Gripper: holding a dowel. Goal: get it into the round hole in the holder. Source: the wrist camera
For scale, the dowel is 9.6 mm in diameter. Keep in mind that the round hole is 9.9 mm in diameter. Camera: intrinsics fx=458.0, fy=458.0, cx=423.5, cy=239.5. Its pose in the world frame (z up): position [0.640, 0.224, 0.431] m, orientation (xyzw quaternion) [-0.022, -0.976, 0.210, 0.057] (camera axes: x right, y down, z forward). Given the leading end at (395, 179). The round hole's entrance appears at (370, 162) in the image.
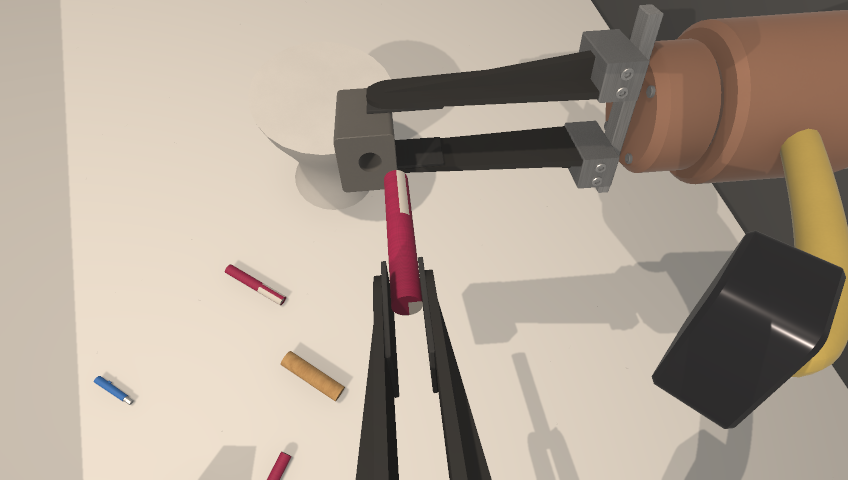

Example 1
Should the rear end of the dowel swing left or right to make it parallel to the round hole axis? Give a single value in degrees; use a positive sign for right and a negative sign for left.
0

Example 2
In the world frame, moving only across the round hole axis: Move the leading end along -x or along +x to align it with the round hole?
+x

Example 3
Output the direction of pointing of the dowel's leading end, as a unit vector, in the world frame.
[0.00, -0.93, -0.36]

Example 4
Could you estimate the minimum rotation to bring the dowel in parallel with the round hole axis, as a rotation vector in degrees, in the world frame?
[0, 0, 0]

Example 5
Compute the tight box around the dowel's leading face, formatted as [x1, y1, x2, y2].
[383, 170, 407, 189]

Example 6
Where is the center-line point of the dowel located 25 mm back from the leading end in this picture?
(399, 222)

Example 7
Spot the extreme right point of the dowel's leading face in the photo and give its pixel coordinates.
(407, 179)

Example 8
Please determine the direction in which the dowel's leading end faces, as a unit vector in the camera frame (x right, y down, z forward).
[-0.10, -0.70, 0.71]

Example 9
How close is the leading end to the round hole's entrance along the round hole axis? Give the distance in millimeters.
13.8 mm

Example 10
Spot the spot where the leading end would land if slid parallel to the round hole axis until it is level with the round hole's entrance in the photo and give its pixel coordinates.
(394, 159)

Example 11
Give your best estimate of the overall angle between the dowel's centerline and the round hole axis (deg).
0
